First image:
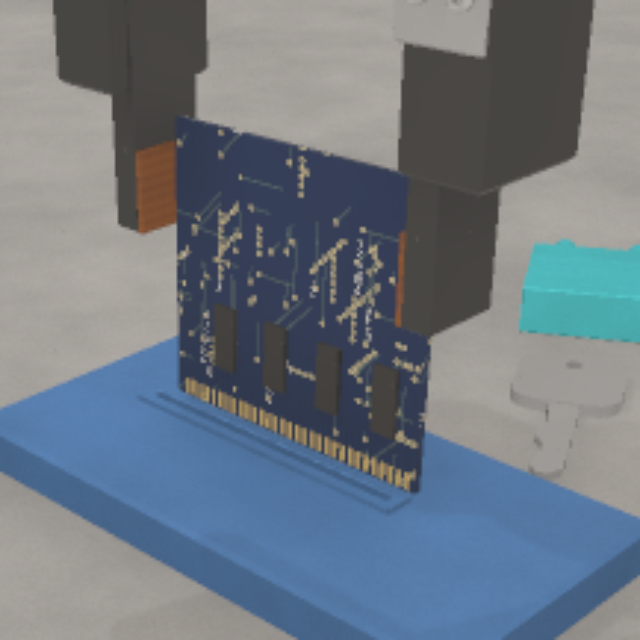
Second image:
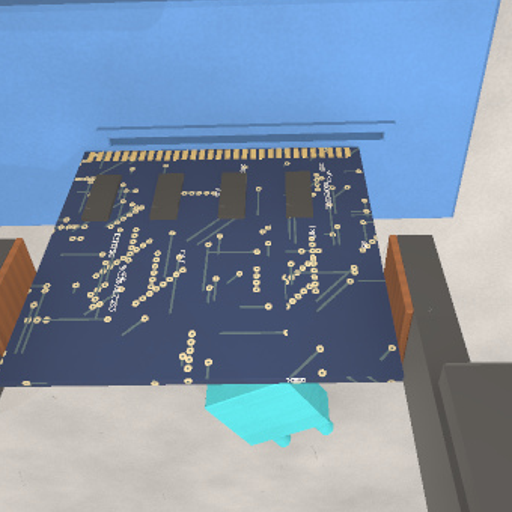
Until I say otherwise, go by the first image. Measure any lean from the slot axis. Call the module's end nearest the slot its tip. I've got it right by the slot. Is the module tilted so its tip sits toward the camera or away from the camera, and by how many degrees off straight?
Tip toward the camera, 2°
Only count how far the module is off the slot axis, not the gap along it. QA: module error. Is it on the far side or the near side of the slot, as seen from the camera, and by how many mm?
Near side, 2.7 mm
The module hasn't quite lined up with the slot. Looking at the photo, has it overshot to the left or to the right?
It has overshot to the right.
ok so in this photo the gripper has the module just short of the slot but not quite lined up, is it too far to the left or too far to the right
too far to the right
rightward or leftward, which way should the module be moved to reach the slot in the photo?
leftward
